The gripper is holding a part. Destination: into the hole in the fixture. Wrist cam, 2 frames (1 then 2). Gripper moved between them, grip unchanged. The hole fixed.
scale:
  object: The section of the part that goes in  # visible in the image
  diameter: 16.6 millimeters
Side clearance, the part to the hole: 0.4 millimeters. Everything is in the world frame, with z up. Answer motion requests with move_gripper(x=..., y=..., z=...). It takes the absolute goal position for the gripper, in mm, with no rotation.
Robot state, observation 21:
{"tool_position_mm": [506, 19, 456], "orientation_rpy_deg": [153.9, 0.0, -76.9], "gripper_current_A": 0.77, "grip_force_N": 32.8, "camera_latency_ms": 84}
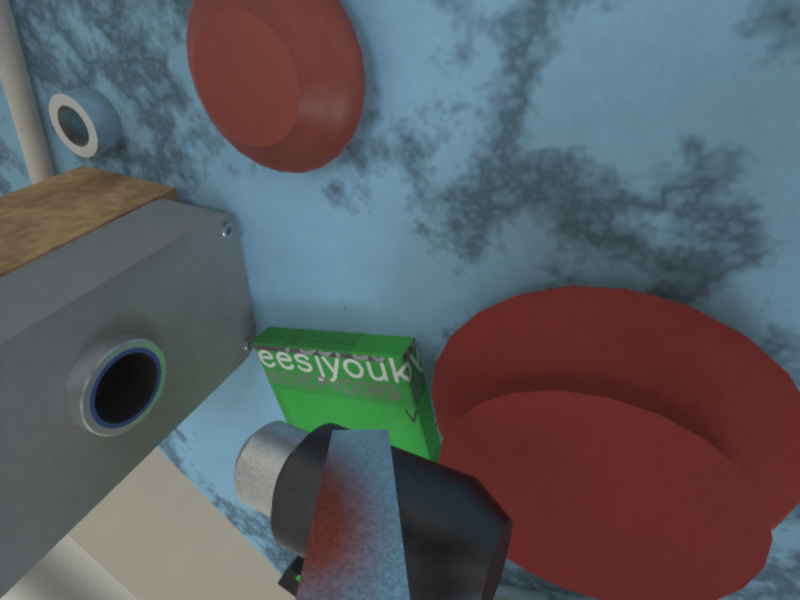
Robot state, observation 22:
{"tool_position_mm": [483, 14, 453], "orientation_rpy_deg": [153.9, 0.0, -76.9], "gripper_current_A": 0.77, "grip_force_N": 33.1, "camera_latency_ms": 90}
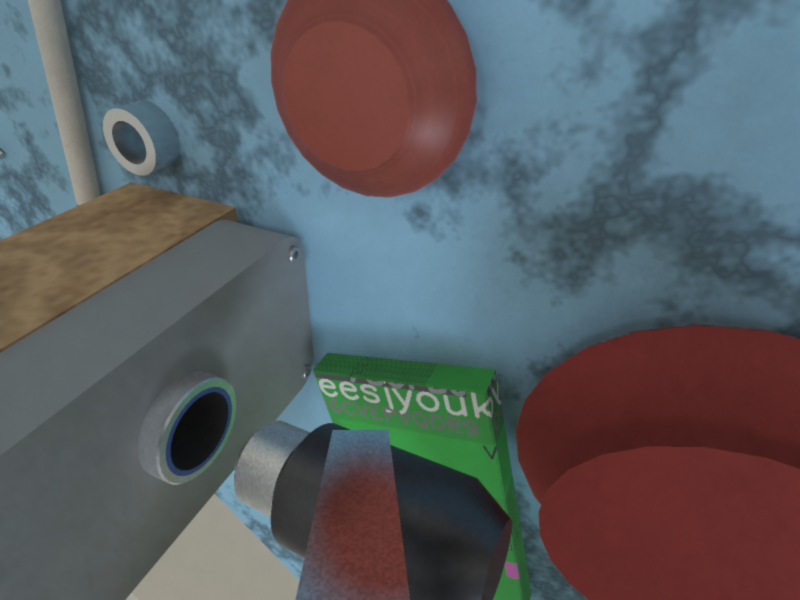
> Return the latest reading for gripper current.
0.77 A
